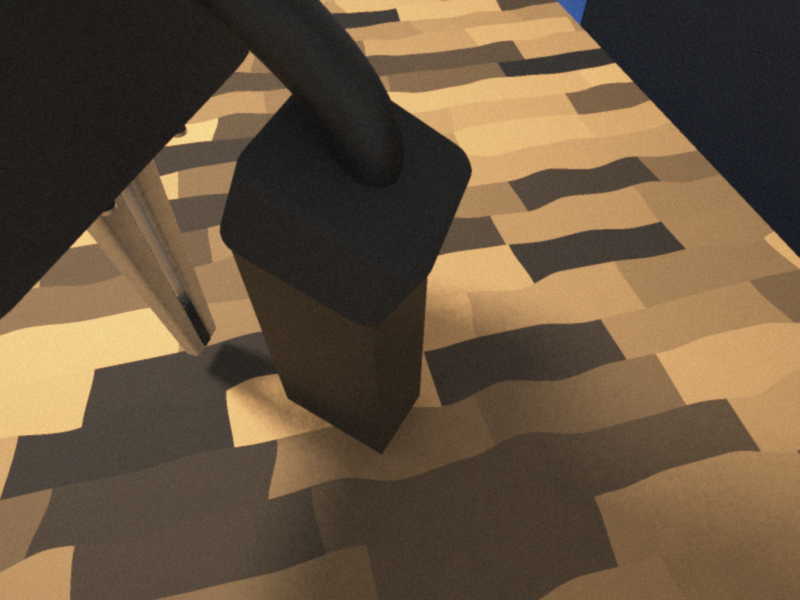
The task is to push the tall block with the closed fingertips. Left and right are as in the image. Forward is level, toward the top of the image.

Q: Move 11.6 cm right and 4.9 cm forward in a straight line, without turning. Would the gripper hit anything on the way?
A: No.
